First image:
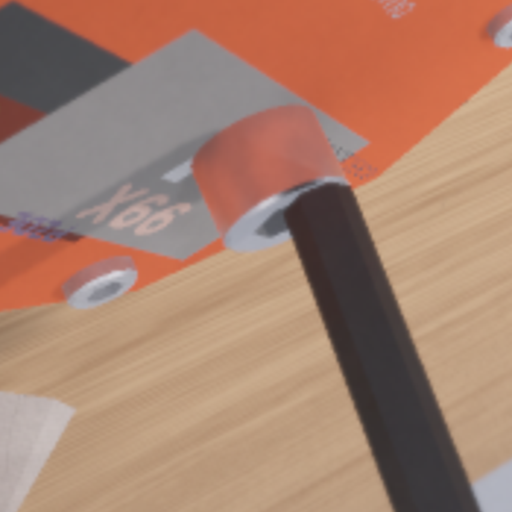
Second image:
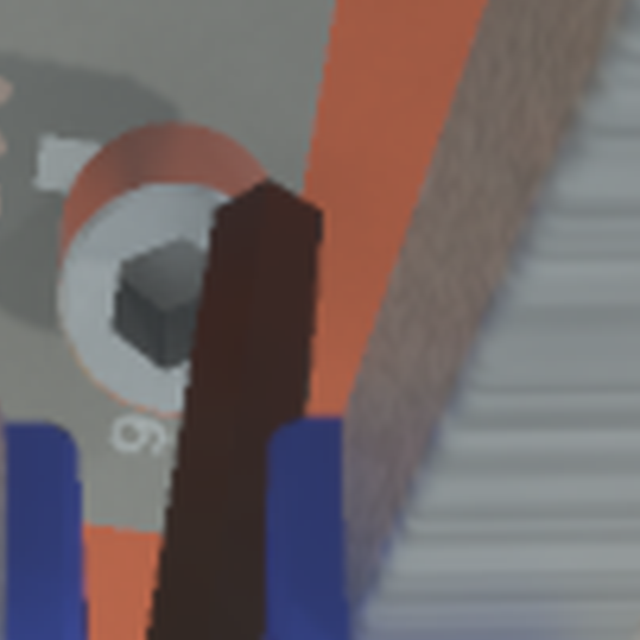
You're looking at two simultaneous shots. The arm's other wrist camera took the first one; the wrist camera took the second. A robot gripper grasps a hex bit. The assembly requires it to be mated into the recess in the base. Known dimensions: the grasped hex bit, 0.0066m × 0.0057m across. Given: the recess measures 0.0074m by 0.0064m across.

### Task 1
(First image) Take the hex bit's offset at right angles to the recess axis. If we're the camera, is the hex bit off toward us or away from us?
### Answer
toward us
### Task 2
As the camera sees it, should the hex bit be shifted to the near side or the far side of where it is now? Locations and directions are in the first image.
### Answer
the far side
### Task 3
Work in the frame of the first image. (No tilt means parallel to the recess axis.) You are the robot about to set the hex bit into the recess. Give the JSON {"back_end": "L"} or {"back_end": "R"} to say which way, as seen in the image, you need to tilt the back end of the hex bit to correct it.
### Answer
{"back_end": "R"}
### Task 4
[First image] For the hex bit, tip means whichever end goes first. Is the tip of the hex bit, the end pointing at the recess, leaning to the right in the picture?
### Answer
Yes
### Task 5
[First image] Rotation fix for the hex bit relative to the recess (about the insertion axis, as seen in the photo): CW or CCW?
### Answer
CW
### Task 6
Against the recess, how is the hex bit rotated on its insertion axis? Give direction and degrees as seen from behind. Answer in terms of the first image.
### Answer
Anticlockwise 9°
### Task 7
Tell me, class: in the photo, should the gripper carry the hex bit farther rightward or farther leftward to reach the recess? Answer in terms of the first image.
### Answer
It should carry it farther leftward.
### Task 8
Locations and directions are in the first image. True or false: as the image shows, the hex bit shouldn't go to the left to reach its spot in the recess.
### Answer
False
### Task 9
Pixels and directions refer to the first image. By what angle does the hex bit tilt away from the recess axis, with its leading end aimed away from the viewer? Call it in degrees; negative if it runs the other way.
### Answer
-1
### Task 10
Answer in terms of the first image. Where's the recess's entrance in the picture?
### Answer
(290, 217)
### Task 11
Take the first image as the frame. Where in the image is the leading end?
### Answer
(315, 196)
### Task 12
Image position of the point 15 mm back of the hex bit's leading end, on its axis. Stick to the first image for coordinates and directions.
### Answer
(373, 345)
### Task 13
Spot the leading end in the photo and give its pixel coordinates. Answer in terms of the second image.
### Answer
(268, 238)
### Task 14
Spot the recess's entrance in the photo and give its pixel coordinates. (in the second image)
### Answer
(174, 304)
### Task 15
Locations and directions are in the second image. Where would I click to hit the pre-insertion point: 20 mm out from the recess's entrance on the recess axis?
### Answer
(177, 472)
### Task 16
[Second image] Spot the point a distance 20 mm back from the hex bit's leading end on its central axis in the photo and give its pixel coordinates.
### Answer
(247, 399)
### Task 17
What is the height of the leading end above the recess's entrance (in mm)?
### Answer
1.3
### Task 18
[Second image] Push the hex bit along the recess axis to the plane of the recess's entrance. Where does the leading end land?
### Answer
(267, 228)
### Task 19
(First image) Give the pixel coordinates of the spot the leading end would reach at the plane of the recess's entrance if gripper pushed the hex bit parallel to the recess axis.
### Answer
(310, 184)
